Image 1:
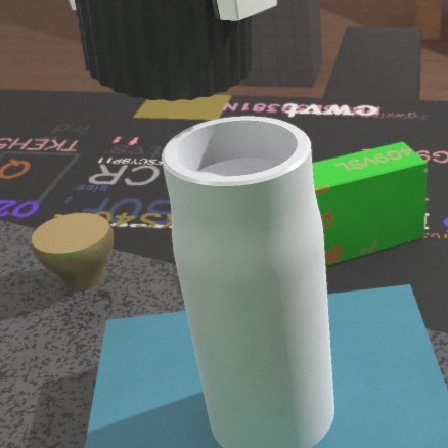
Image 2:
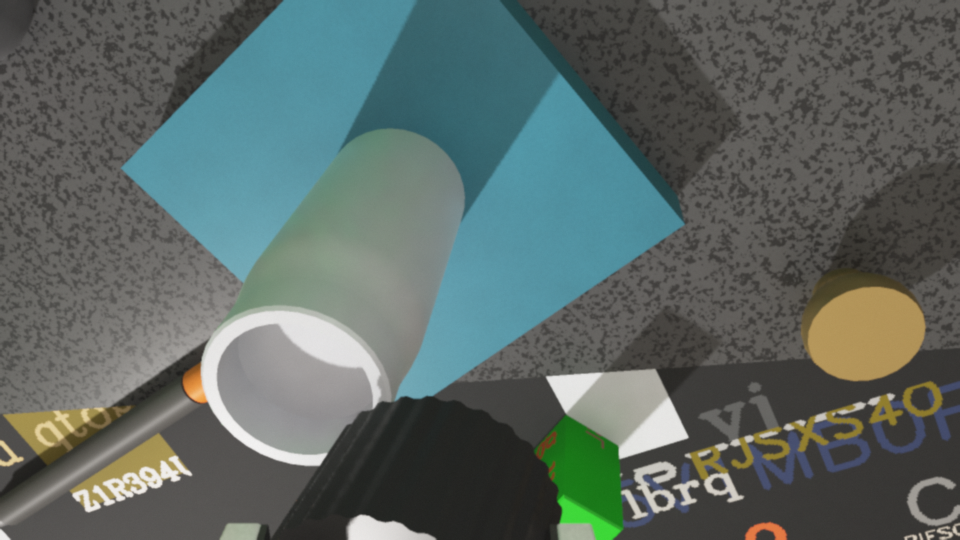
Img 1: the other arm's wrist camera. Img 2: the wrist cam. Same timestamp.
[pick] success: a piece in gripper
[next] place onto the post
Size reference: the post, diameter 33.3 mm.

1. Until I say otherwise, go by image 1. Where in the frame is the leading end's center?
[170, 60]

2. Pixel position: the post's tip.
[236, 146]

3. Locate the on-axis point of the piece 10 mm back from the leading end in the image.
[167, 20]

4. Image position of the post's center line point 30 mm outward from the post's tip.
[218, 11]

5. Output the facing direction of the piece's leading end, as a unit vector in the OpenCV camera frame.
[-0.12, 0.74, 0.67]

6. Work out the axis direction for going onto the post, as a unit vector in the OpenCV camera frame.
[0.00, 0.80, 0.60]

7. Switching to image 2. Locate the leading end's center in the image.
[443, 496]

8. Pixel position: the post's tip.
[294, 392]

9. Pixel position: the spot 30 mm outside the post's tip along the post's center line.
[228, 520]

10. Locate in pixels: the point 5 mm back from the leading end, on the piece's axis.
[433, 517]

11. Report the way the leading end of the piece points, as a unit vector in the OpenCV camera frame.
[0.26, -0.43, 0.86]

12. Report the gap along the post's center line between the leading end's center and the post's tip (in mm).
11.4 mm

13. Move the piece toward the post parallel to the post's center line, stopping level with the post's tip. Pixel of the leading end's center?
[453, 449]

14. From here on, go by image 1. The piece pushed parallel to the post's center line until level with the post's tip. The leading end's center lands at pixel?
[178, 105]

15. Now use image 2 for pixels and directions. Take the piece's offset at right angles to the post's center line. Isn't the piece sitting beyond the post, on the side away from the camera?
Yes

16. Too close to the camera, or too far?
Too far.
